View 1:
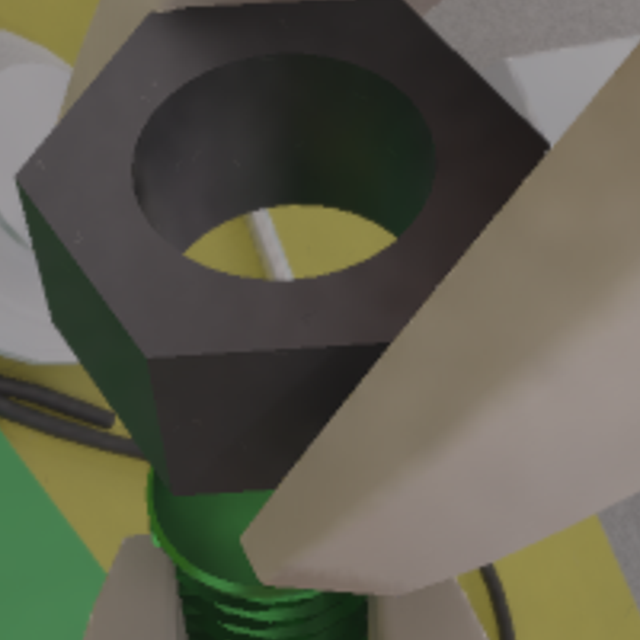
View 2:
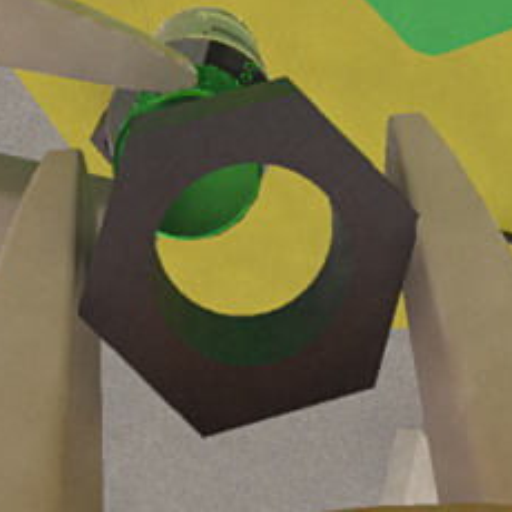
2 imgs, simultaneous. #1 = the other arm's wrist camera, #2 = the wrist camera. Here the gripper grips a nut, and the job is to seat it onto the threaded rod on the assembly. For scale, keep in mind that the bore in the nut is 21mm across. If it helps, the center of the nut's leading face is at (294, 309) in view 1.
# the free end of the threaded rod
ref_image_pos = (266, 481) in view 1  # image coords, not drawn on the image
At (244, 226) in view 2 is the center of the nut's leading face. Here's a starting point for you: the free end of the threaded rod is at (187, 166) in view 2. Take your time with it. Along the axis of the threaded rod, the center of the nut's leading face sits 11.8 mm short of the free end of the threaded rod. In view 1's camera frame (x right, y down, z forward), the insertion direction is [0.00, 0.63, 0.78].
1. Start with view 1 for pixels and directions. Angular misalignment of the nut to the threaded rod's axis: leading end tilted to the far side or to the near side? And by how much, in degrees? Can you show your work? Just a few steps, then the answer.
If it were straight, the nut would be seen about 36° from end-on
It's seen about 37° from end-on
Its tail end leans 37 - 36 = 1° to the far side, so its leading end points to the near side
Answer: near side, 1°

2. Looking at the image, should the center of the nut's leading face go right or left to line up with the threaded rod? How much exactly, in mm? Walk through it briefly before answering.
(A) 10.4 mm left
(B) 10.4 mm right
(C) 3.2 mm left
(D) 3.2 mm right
Leading end at (294, 309), threaded rod at (266, 481)
Gap along the axis ≈ 11.8 mm
Pushed straight on, it lands at (300, 393)
Its miss has a component of 40.2 px right
Scale that way ≈ 12.45 px/mm
Offset = 40.2 / 12.45 = 3.2 mm
Answer: C

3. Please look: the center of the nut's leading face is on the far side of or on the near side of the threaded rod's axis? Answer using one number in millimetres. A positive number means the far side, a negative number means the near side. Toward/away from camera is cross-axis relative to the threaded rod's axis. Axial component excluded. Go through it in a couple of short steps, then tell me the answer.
Leading end at (294, 309), threaded rod at (266, 481)
Gap along the axis ≈ 11.8 mm
Pushed straight on, it lands at (300, 393)
Its miss has a component of 85.2 px to the far side
Scale that way ≈ 10.66 px/mm
Offset = 85.2 / 10.66 = 8.0 mm
Answer: +8.0
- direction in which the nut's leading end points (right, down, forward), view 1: [0.01, 0.64, 0.76]
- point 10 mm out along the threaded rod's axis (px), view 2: (185, 181)
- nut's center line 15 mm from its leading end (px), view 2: (250, 259)
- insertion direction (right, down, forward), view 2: [-0.07, 0.00, 1.00]
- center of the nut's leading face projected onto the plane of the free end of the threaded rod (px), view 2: (242, 205)
